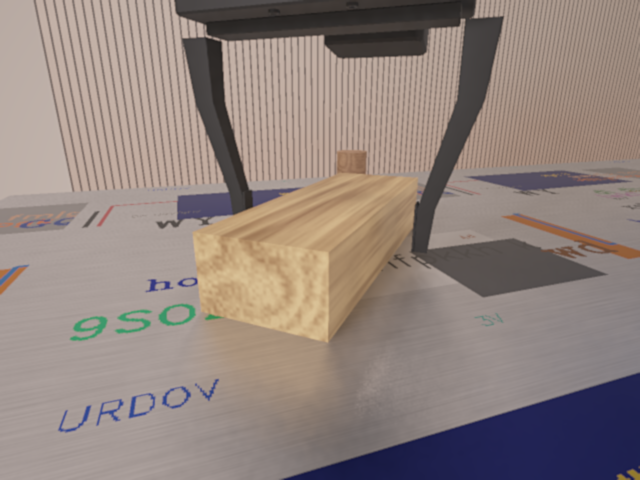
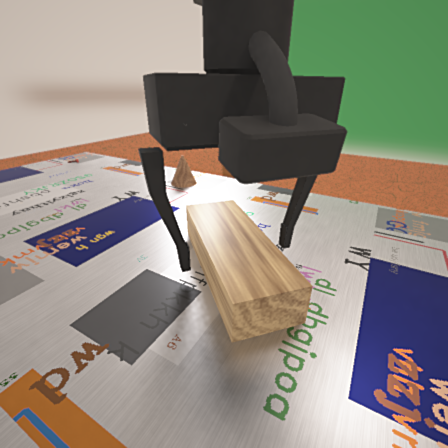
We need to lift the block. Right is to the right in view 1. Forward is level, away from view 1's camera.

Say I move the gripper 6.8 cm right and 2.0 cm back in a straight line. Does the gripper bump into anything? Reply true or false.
true
